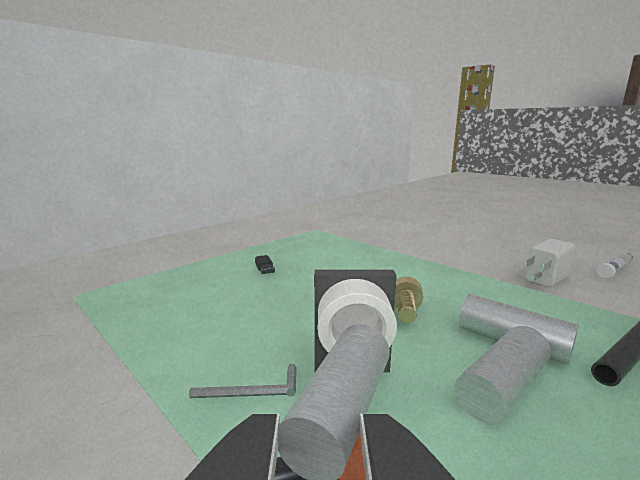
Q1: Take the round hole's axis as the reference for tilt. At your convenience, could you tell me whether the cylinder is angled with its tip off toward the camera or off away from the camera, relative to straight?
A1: Away
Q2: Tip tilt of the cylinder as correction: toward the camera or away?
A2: As correction, the tip should be tilted 6° toward the camera.
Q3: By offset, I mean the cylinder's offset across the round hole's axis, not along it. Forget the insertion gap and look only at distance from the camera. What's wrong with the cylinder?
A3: Too far from the camera.
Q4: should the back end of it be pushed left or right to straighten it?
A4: right
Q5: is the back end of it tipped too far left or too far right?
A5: left
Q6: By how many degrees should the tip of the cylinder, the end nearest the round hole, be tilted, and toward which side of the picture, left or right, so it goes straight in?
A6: 22° to the left
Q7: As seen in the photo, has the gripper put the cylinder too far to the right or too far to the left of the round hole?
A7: It has put it too far to the right.
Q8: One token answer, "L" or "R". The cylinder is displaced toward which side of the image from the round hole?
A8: R
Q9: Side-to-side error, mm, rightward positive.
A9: 1.4 mm
